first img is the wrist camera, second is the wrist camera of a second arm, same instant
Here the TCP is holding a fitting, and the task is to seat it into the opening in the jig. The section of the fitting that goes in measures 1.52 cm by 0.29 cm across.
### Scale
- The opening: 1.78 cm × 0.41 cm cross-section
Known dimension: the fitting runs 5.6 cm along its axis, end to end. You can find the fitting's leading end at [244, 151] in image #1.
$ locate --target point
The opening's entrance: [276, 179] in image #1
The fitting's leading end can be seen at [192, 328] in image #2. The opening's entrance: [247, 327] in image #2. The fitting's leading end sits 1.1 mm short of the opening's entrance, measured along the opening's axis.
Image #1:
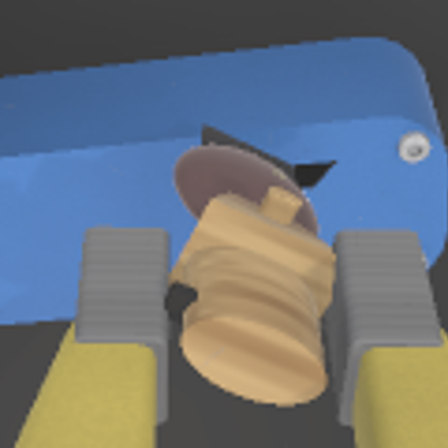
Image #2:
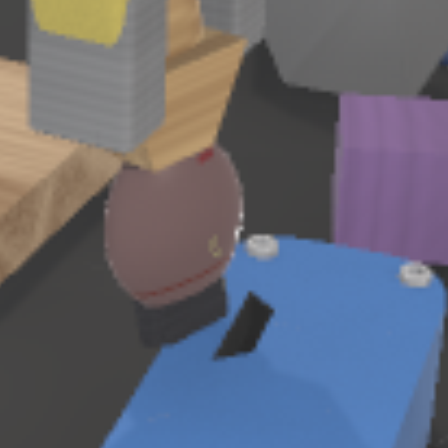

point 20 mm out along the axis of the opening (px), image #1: [284, 263]
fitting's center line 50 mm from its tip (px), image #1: [253, 333]
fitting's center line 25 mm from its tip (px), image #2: [164, 158]
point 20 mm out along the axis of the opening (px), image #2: [255, 197]
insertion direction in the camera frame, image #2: [-0.05, 0.86, 0.50]
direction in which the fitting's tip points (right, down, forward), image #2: [0.13, 0.88, 0.45]
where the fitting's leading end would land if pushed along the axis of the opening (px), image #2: [192, 335]
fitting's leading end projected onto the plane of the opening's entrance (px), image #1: [244, 147]
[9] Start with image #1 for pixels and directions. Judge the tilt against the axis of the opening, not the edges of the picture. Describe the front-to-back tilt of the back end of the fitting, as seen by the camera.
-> Leaning toward the camera
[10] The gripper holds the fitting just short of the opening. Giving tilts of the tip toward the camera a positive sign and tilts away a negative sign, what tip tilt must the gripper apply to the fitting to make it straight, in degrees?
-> +11°
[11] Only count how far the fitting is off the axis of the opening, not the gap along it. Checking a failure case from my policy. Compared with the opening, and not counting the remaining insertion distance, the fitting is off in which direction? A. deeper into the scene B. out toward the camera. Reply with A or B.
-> B
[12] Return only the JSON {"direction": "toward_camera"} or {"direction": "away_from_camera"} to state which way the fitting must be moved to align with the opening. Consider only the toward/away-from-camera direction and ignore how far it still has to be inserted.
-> {"direction": "away_from_camera"}
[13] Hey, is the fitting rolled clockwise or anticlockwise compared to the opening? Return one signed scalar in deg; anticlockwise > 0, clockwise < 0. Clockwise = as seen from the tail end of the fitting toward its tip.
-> -33
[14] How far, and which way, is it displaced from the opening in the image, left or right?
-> 4.4 mm left
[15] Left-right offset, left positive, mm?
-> 4.4 mm
